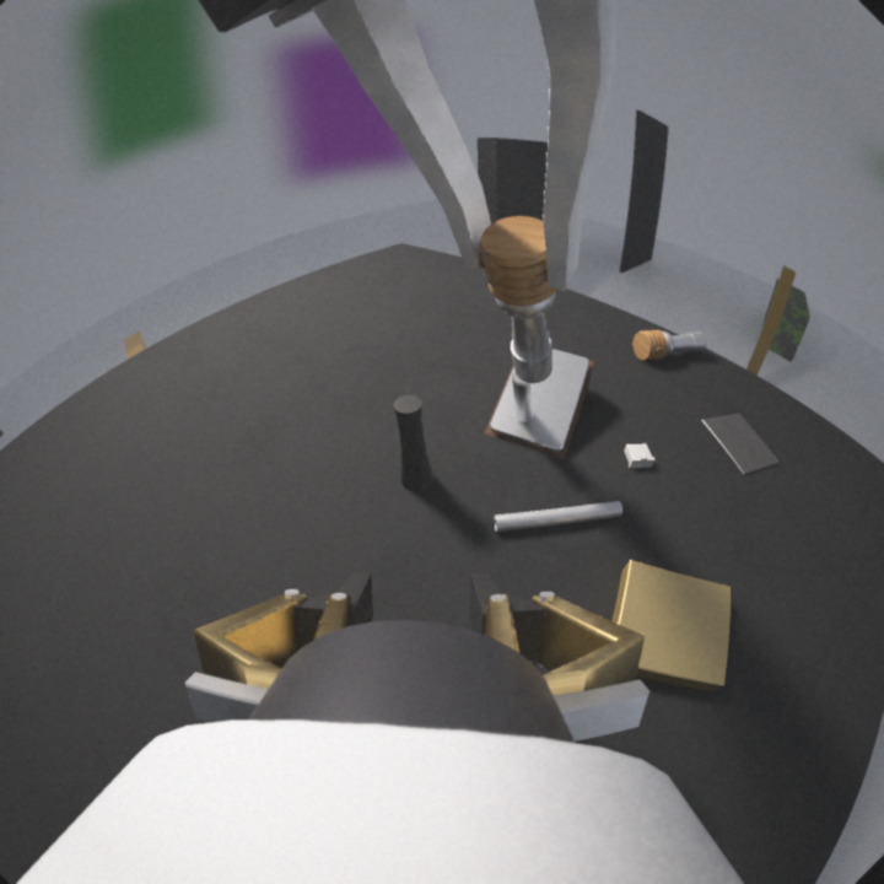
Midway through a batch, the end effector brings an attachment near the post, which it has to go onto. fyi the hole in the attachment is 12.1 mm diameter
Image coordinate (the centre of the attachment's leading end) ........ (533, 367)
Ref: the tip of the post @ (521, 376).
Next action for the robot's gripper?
Shift the attachment 6.8 mm left and 1.0 mm away from the camera. Then push it straight on.
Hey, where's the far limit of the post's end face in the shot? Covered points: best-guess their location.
(521, 369)
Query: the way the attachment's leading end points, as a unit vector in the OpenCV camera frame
[0.28, 0.38, 0.88]
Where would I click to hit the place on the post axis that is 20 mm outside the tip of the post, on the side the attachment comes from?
(519, 355)
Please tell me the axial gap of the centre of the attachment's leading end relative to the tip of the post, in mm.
10.2
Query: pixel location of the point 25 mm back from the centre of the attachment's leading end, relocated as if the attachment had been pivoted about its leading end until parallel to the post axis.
(532, 337)
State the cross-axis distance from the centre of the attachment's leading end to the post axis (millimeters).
6.9
